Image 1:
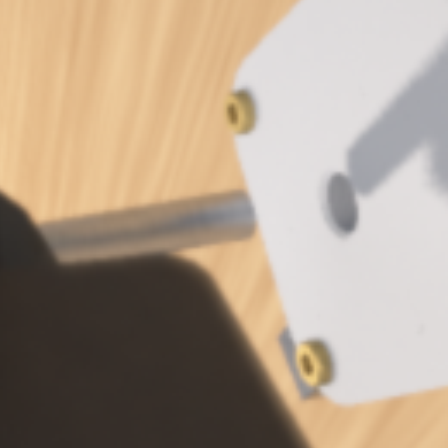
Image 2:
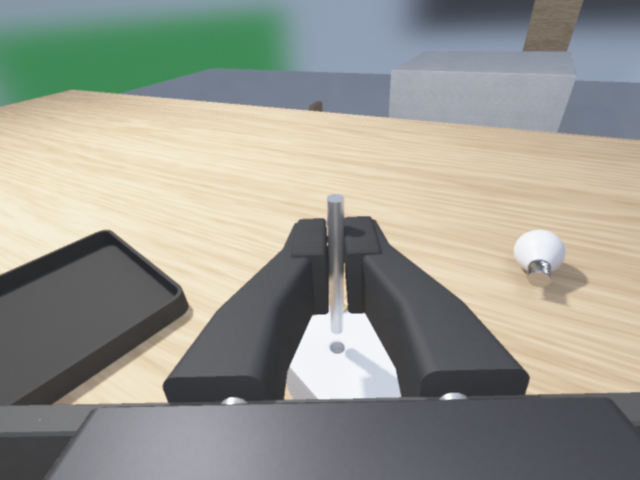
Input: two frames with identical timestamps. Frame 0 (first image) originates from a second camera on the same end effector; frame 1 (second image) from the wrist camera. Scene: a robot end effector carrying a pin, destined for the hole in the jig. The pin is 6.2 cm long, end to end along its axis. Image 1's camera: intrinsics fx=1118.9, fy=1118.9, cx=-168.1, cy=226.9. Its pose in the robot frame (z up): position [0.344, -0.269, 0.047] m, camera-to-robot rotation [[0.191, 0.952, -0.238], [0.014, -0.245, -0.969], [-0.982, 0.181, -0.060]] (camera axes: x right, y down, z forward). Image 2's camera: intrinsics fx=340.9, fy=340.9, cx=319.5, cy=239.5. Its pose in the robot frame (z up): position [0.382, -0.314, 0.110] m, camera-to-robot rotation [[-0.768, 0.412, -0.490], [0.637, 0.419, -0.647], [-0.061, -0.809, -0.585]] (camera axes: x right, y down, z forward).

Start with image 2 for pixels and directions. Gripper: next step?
Move the pin 1.4 mm to the near side. Then push it straight in.
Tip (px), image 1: (244, 214)
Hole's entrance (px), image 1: (337, 203)
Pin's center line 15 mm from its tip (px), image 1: (111, 235)
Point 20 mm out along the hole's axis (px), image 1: (160, 237)
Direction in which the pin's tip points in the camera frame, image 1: [0.98, -0.16, 0.07]
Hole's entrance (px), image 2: (337, 346)
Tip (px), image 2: (336, 329)
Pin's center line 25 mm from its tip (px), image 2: (336, 285)
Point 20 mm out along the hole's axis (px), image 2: (336, 315)
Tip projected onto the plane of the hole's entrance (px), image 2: (337, 343)
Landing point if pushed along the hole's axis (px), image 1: (331, 197)
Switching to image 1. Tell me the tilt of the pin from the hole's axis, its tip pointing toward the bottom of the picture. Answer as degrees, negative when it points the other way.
+1
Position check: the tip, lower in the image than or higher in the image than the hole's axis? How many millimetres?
0.8 mm higher
